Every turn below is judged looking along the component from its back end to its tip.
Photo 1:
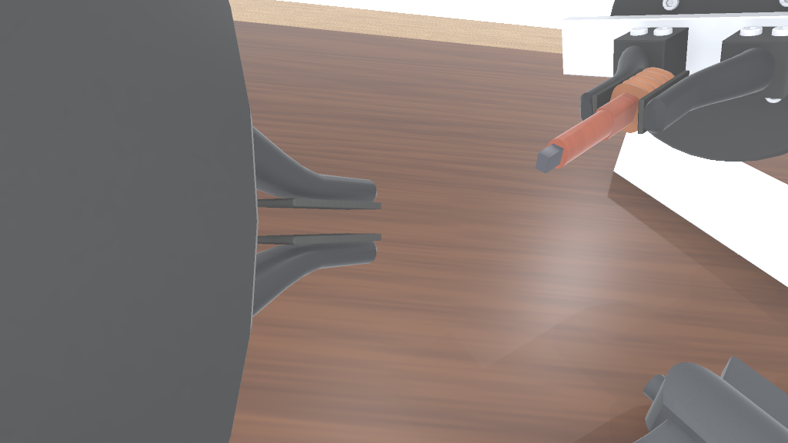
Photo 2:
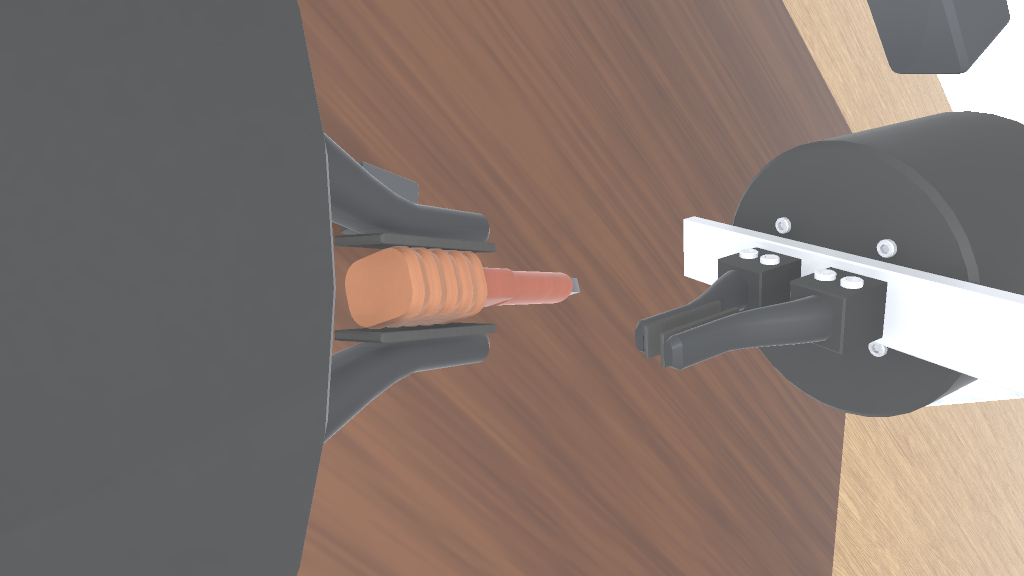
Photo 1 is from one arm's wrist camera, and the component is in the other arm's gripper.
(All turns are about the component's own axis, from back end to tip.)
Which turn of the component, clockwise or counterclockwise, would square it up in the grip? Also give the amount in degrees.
16° clockwise
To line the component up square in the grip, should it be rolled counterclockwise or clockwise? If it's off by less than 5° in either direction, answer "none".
Clockwise
